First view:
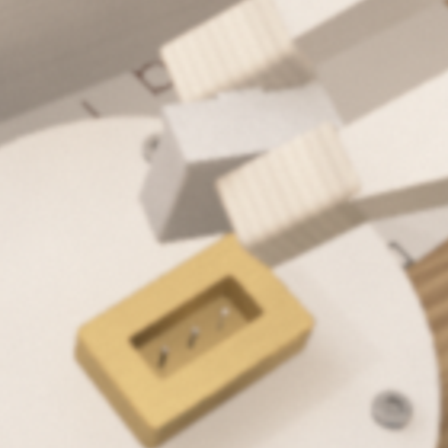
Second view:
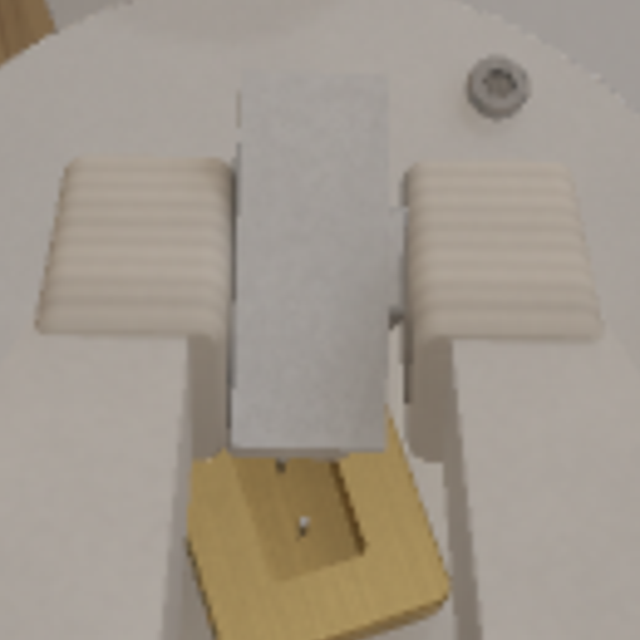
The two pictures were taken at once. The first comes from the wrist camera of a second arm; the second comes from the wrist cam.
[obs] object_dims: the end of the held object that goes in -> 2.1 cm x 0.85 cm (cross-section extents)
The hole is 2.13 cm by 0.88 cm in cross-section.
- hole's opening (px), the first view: (196, 325)
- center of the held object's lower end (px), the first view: (217, 209)
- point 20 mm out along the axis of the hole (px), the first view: (215, 263)
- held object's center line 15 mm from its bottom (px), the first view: (247, 141)
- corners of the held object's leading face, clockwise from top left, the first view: (135, 195), (274, 174), (298, 224), (156, 246)
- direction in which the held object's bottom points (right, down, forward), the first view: [-0.13, 0.64, 0.76]
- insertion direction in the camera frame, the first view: [-0.01, 0.58, 0.81]
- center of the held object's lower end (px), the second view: (290, 305)
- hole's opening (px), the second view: (282, 452)
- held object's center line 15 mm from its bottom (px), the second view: (307, 267)
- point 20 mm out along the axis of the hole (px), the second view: (287, 397)
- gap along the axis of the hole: 36.5 mm
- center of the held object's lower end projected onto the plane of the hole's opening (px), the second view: (280, 425)
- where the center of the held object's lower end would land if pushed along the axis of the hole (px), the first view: (182, 330)
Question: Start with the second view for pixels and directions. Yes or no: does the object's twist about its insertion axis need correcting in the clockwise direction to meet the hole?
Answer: No
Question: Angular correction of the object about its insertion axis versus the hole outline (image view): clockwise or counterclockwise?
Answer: counterclockwise
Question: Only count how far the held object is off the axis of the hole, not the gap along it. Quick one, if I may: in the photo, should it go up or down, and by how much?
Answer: Down, 2.4 mm
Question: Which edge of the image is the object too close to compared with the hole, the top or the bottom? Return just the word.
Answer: top
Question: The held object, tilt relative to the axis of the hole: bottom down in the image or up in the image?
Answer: up
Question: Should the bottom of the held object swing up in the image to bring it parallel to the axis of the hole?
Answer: no
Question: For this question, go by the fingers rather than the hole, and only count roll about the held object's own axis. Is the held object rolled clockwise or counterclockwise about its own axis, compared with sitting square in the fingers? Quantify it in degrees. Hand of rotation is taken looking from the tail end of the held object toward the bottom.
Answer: 0°
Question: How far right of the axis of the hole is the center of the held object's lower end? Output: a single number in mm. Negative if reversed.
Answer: -0.2
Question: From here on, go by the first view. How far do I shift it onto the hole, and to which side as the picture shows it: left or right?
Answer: 1.9 mm to the right
